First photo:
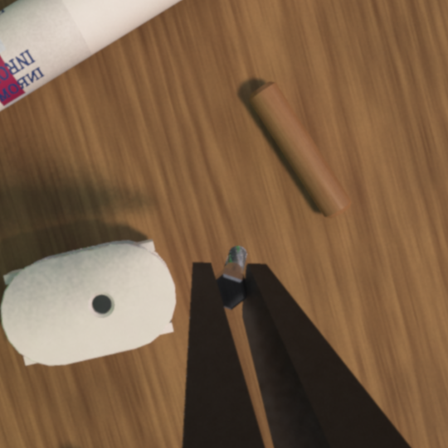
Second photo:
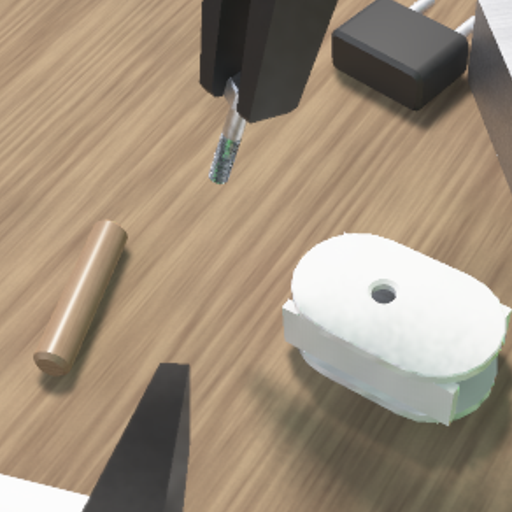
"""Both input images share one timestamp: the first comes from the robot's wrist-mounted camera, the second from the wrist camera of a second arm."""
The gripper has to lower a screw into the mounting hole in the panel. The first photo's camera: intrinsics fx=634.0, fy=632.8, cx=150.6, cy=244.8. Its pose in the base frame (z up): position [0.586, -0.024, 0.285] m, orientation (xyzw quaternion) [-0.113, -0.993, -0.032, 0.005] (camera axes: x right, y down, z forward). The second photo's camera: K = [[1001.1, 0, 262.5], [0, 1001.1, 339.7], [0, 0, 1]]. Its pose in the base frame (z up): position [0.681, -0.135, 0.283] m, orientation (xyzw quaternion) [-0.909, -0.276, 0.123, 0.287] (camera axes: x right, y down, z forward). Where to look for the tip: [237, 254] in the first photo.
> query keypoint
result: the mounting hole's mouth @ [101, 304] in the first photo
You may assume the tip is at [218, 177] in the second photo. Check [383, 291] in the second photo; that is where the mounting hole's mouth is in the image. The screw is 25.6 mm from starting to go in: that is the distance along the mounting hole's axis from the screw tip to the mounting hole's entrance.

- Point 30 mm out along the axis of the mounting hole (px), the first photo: [94, 322]
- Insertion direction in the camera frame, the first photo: [-0.02, -0.06, 1.00]
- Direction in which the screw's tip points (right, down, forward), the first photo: [0.21, -0.28, 0.94]
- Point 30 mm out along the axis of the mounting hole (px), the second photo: [388, 207]
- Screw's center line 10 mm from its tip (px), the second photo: [227, 148]
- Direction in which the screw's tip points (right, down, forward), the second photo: [-0.25, 0.56, 0.79]
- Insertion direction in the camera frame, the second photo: [0.07, 0.59, 0.80]
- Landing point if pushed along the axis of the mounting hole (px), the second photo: [228, 248]
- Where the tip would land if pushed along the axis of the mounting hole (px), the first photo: [225, 247]
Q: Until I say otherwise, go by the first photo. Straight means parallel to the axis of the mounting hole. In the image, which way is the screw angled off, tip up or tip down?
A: Tip up
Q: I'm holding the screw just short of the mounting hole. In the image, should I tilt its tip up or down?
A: Down
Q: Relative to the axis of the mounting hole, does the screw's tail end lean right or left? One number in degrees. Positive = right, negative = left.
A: -13
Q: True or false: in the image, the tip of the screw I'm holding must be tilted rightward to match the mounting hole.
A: False
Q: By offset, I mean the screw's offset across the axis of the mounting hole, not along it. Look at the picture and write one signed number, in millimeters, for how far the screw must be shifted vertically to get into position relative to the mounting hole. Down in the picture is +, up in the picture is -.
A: +18.0 mm
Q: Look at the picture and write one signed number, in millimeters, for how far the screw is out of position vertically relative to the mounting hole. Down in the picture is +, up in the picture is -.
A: -18.0 mm
